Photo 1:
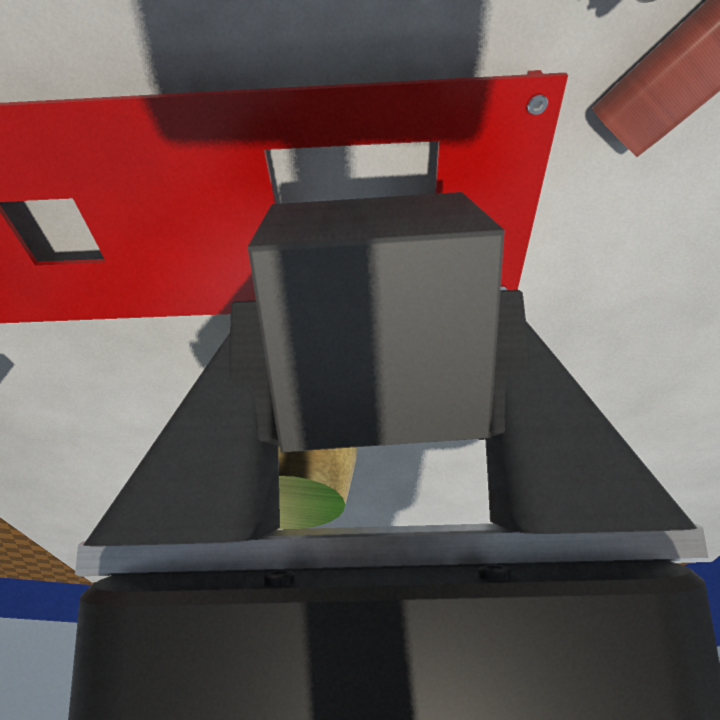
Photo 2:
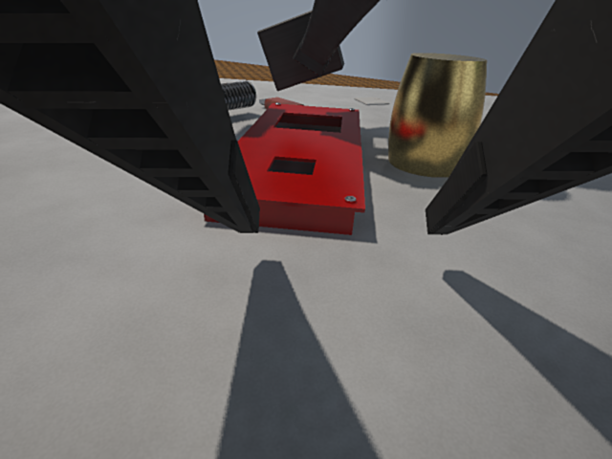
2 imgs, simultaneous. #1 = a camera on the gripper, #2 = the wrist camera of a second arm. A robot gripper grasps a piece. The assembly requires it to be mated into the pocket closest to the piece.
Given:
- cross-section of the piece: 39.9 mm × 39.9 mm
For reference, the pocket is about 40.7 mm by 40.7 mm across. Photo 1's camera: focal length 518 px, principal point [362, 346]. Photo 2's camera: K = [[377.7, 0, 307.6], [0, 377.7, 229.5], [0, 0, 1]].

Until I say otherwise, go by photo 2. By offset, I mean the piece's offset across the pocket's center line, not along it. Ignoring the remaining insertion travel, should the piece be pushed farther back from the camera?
No.
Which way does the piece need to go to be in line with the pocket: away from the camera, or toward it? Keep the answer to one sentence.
It needs to go toward the camera.
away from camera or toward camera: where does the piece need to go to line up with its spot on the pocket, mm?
toward camera, 3.4 mm
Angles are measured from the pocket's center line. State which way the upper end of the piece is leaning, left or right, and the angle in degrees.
Left, 20.8 degrees
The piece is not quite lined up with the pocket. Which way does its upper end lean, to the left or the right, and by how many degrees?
To the left, 20.8°
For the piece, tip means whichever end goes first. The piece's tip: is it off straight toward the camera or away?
Toward, by 4.7°.
